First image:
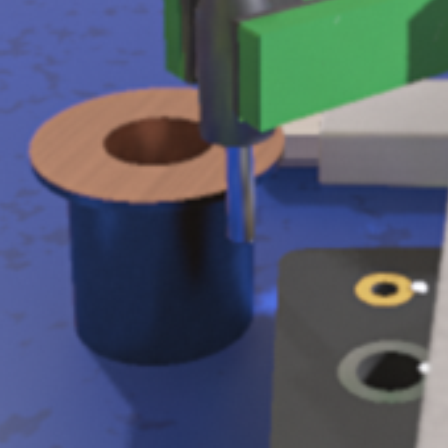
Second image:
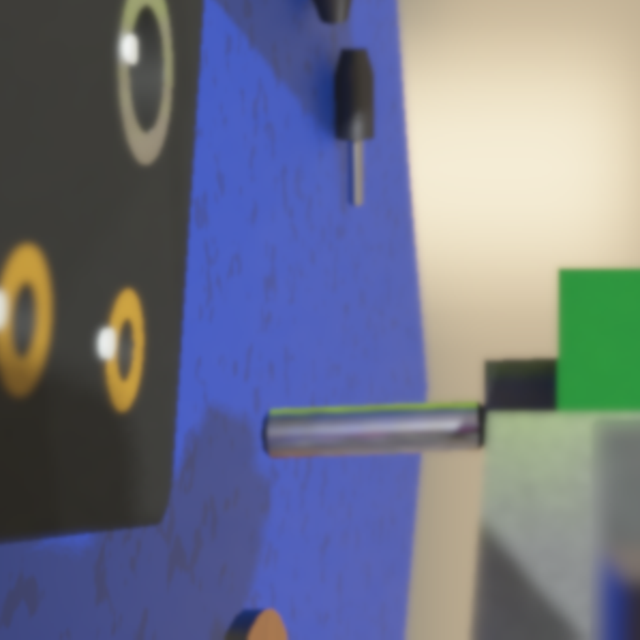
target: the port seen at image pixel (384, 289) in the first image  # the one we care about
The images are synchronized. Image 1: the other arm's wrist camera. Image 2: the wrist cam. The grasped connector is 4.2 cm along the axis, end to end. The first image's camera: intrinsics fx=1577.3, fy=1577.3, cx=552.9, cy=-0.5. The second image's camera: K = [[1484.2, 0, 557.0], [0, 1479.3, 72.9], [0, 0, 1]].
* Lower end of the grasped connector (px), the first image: [242, 238]
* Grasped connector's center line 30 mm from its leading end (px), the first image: [235, 52]
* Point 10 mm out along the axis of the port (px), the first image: [386, 229]
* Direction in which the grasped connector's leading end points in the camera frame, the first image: [-0.05, 0.91, 0.41]
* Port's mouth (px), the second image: [125, 349]
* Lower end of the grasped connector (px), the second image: [264, 433]
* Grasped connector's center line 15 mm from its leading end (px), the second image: [449, 426]
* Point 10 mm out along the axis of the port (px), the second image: [270, 349]
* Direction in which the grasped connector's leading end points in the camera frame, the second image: [-1.00, 0.03, -0.03]
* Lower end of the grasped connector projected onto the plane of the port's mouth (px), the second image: [191, 433]
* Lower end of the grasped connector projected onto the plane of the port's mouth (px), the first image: [242, 273]
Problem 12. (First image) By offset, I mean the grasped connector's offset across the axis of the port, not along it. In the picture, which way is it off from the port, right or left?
left
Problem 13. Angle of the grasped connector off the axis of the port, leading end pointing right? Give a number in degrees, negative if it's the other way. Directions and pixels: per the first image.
+1
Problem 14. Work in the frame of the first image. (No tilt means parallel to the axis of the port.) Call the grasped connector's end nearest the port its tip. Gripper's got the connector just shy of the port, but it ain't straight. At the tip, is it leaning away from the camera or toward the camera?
Away
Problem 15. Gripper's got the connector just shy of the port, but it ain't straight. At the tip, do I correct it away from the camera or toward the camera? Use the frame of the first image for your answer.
Toward
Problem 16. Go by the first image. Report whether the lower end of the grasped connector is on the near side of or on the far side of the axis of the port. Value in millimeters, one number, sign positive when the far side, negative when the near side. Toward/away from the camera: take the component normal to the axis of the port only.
+5.0
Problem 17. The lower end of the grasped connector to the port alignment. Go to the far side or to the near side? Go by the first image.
Near side
